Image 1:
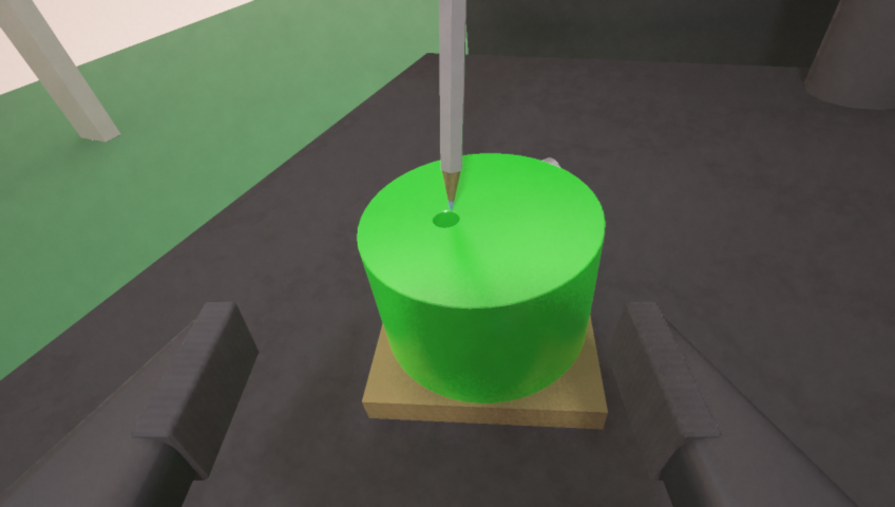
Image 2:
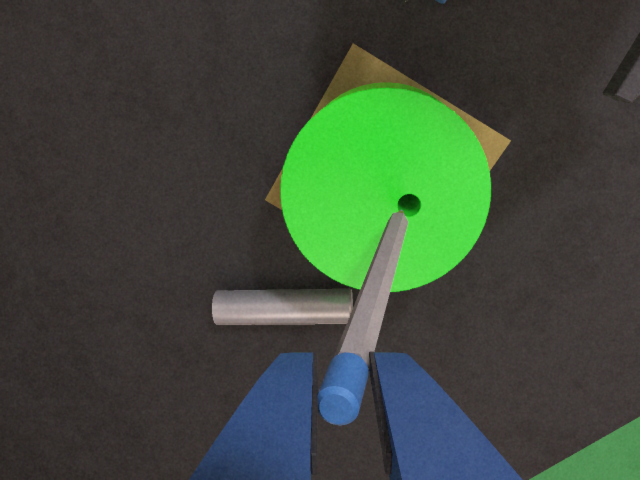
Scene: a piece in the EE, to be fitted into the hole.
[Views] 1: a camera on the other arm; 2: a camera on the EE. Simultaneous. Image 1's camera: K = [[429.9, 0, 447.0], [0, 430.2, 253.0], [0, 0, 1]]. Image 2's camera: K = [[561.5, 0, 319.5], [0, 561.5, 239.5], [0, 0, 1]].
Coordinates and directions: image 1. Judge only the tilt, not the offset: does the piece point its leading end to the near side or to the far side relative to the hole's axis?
Near side
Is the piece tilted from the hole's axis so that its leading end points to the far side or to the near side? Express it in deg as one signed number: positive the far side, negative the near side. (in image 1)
-1.9
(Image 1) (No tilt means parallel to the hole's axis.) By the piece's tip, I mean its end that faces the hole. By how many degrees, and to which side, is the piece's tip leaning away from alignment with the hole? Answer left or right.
6.3 degrees, left
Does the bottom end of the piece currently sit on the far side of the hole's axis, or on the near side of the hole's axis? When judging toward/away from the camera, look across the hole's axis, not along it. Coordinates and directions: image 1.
Far side
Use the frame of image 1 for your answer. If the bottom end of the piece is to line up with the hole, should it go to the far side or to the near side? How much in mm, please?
Near side, 2.8 mm
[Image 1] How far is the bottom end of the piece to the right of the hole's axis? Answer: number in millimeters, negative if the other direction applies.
+2.2
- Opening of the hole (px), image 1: [446, 218]
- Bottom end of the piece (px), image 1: [451, 209]
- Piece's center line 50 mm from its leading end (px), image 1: [452, 66]
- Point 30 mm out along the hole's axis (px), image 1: [435, 143]
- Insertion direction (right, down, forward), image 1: [0.10, 0.74, 0.67]
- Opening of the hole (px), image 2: [409, 205]
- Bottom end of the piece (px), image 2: [401, 210]
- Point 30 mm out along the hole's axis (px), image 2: [412, 225]
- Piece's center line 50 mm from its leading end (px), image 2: [389, 247]
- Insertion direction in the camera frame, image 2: [0.10, -0.31, 0.95]
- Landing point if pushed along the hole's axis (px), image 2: [401, 209]
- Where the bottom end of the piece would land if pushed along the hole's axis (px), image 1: [451, 213]
